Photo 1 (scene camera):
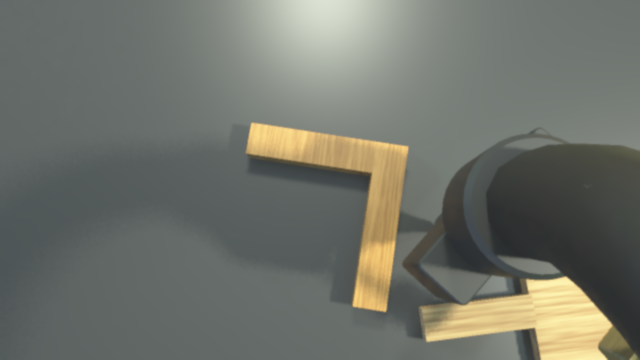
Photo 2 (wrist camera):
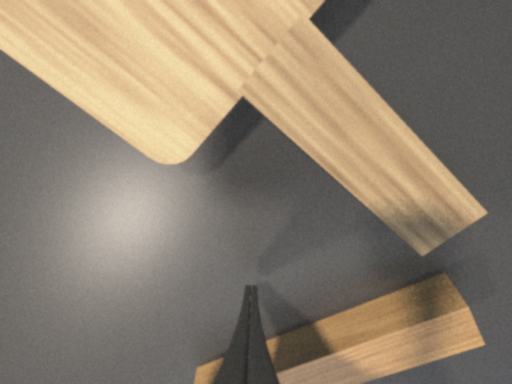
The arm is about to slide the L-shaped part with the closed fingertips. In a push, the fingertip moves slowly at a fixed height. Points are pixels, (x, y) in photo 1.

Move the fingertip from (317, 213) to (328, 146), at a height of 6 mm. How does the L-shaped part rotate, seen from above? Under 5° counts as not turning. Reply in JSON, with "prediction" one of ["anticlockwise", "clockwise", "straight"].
{"prediction": "clockwise"}
